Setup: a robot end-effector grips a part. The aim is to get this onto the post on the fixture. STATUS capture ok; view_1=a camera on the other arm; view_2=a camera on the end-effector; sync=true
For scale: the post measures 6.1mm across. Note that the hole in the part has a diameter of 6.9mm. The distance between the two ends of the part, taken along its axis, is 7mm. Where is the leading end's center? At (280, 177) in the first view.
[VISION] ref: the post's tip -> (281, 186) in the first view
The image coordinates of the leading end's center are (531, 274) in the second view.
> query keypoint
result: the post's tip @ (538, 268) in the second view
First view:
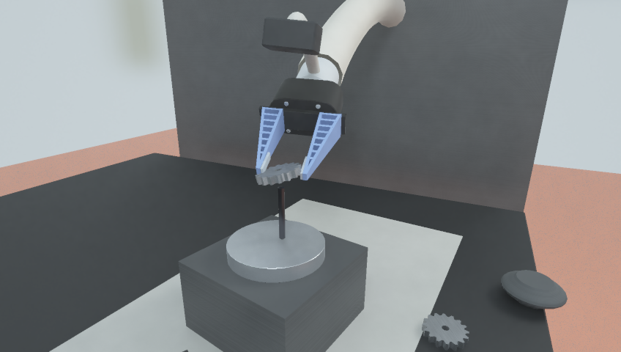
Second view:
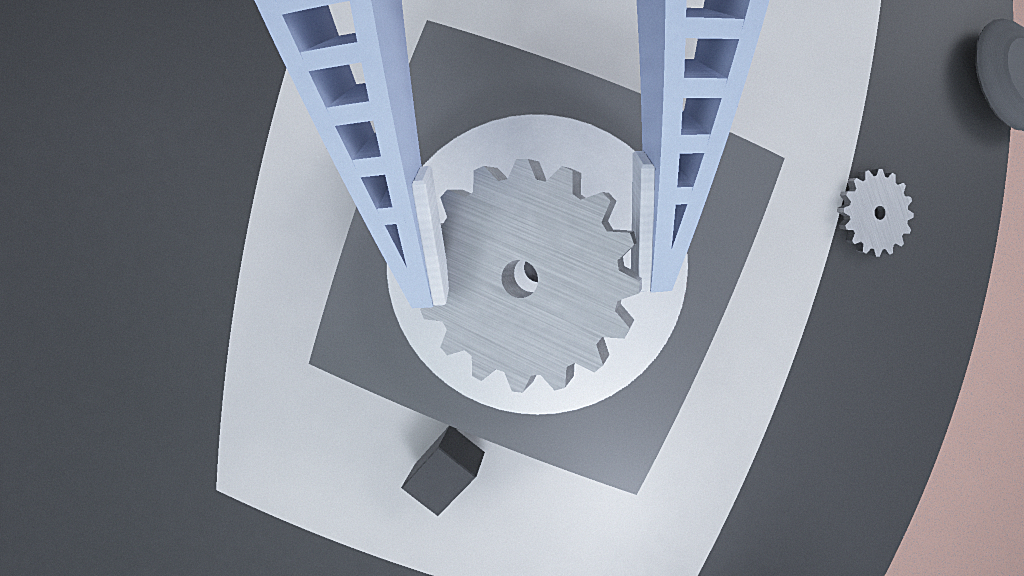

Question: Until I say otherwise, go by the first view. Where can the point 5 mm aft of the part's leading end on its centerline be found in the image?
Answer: (278, 172)
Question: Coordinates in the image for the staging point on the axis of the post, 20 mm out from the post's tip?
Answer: (280, 165)
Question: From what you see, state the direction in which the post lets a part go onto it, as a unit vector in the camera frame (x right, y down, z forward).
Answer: [-0.01, 0.95, 0.32]
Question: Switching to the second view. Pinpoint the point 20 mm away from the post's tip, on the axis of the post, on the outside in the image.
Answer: (532, 281)
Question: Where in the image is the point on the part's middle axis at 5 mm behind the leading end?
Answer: (523, 277)
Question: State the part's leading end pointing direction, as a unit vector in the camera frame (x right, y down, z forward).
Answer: [0.33, -0.15, 0.93]
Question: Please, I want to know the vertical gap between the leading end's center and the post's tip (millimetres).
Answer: 9 mm
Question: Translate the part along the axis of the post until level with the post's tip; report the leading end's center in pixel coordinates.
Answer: (534, 268)
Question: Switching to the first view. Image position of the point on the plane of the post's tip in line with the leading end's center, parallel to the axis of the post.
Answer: (280, 186)
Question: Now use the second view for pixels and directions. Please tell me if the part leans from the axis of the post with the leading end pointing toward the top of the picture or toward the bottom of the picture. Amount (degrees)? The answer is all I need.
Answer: up, 0.6°
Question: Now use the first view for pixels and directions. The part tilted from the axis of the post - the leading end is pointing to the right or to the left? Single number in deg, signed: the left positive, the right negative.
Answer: -12.9
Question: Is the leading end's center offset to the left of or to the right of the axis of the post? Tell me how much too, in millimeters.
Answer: left, 1 mm
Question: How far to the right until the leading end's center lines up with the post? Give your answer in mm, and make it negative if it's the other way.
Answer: +1
